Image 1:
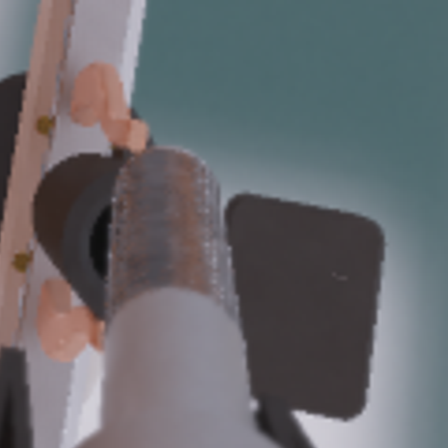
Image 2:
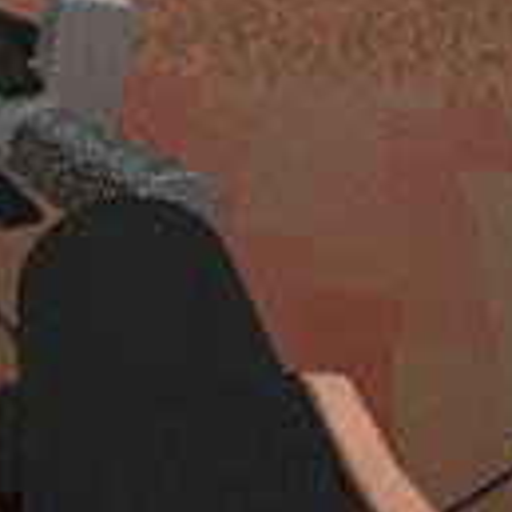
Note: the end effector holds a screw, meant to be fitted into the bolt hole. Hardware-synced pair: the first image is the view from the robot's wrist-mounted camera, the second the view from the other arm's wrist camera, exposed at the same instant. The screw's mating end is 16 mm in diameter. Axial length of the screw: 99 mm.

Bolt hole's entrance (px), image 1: [141, 247]
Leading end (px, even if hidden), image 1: [166, 194]
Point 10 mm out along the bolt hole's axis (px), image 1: [150, 253]
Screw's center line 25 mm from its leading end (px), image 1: [169, 261]
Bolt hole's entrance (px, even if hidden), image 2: [127, 298]
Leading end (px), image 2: [178, 227]
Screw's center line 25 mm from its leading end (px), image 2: [106, 184]
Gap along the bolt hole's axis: 23.9 mm
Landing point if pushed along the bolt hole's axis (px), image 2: [209, 306]
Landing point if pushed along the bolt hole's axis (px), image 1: [142, 185]
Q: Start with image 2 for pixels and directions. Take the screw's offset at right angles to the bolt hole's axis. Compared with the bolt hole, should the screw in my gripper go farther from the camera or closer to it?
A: It should go closer to the camera.
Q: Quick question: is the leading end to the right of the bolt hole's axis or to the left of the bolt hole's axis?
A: Right
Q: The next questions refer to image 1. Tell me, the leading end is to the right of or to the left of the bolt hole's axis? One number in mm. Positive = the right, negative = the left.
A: 0.5
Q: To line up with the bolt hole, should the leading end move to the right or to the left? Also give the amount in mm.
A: 0.5 mm left
